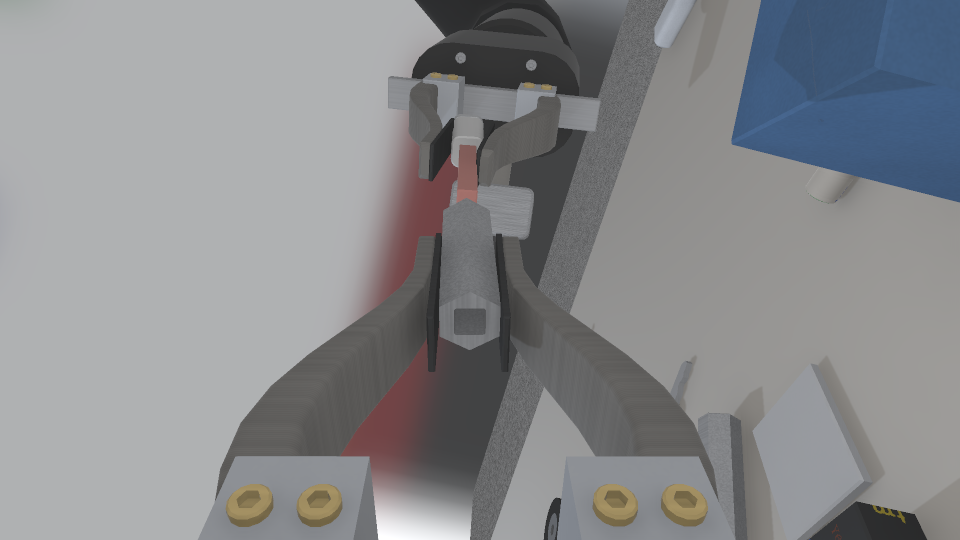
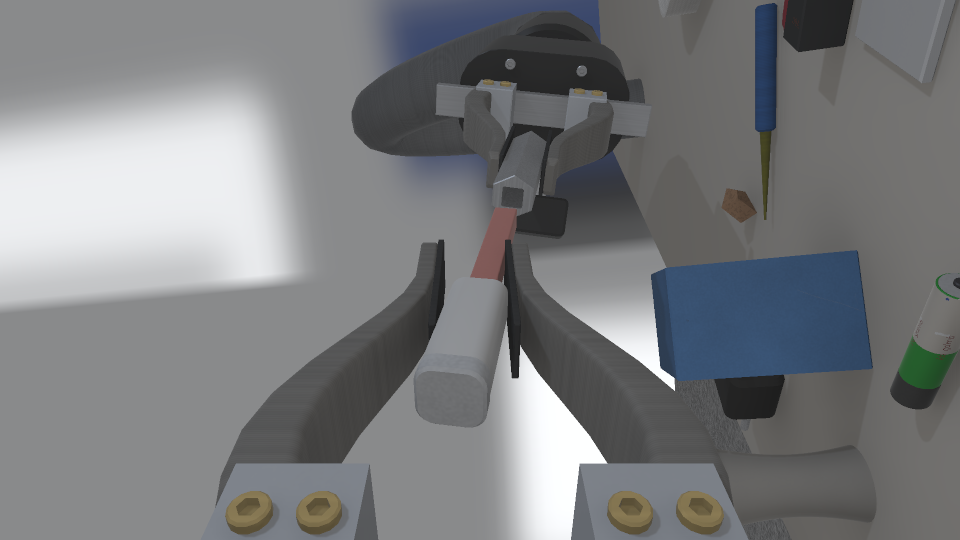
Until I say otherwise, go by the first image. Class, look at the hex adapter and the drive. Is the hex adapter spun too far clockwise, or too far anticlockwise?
anticlockwise
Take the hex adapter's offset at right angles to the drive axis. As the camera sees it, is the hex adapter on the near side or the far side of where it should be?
the near side
